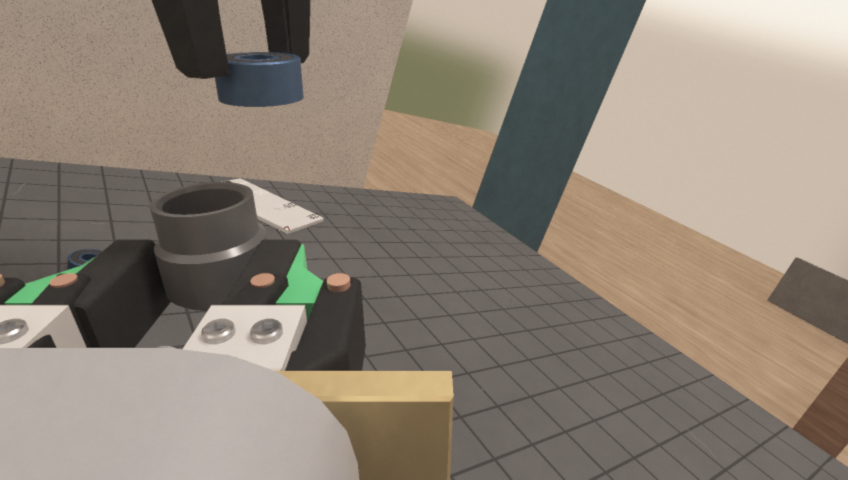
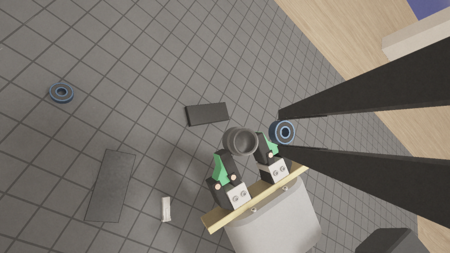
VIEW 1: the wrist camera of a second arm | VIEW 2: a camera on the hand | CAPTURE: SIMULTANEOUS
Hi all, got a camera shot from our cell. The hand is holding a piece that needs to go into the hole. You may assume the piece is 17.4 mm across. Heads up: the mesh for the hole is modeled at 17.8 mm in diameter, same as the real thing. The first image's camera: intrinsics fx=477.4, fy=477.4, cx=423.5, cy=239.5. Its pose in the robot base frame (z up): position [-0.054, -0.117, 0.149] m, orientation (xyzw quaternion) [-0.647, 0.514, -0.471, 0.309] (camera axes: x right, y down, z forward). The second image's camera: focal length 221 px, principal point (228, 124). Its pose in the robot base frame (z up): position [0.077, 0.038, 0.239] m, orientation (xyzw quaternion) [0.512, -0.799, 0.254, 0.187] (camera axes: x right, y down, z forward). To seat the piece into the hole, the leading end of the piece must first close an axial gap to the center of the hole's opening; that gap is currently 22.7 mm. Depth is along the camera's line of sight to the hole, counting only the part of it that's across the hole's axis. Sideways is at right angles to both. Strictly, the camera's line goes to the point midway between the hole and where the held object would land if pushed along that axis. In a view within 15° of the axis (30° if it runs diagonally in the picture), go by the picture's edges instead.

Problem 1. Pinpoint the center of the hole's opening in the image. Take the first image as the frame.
(203, 197)
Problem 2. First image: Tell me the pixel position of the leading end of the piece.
(262, 97)
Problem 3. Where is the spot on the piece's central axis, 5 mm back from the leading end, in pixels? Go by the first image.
(258, 73)
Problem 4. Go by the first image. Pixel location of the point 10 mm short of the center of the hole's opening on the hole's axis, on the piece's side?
(193, 156)
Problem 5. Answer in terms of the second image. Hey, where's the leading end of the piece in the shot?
(278, 132)
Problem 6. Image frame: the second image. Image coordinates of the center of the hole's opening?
(246, 141)
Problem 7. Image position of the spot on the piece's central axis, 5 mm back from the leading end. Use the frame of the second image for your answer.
(282, 132)
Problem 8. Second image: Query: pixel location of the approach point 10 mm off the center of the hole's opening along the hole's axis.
(251, 142)
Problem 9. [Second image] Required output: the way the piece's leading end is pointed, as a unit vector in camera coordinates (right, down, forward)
[-0.39, 0.02, 0.92]
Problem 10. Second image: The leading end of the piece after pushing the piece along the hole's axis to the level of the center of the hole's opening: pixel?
(262, 132)
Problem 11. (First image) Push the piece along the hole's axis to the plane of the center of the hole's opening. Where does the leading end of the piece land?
(276, 197)
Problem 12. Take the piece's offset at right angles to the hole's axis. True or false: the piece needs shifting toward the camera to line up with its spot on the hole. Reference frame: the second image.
True
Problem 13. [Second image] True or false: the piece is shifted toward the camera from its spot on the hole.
False
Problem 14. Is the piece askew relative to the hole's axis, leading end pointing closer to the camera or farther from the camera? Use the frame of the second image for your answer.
closer
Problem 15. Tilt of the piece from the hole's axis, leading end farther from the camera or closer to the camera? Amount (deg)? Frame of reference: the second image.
2° closer
